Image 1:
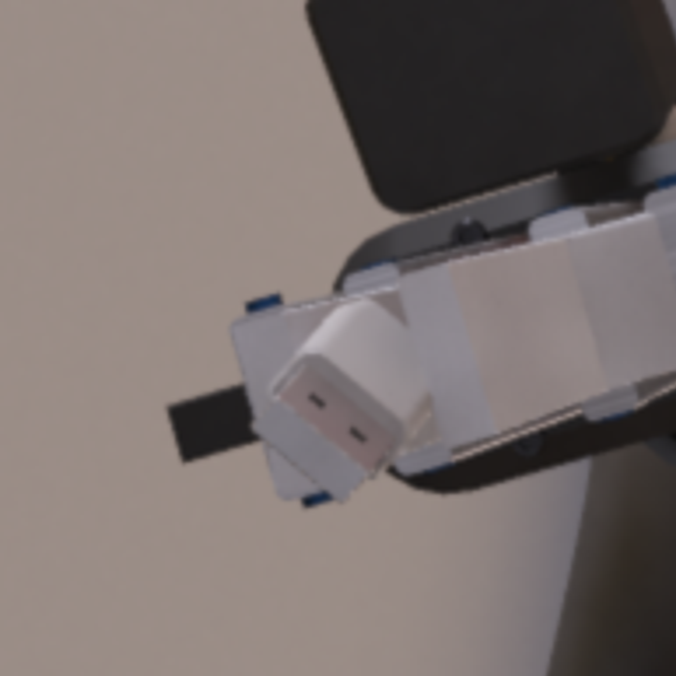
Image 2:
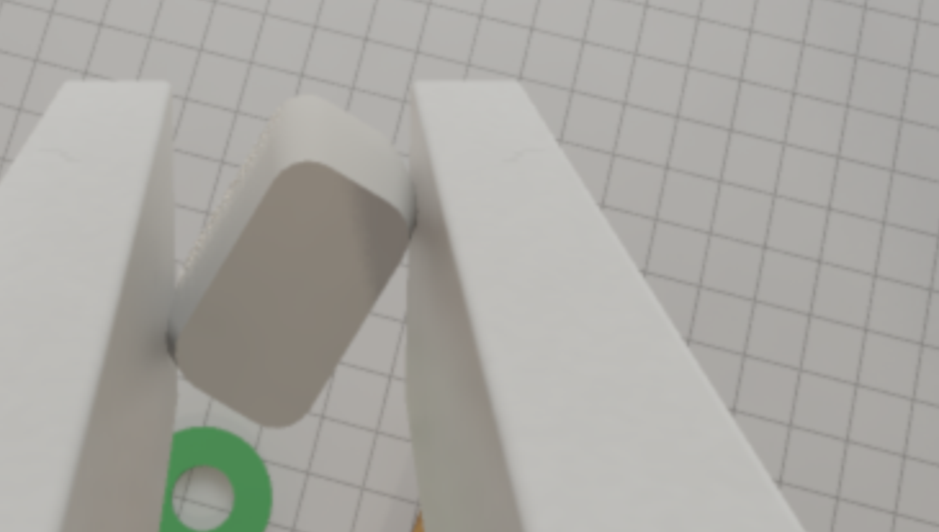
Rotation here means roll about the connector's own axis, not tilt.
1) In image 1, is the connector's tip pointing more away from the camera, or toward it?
Toward
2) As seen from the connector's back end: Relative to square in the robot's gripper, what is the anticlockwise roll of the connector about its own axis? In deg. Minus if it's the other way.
-31
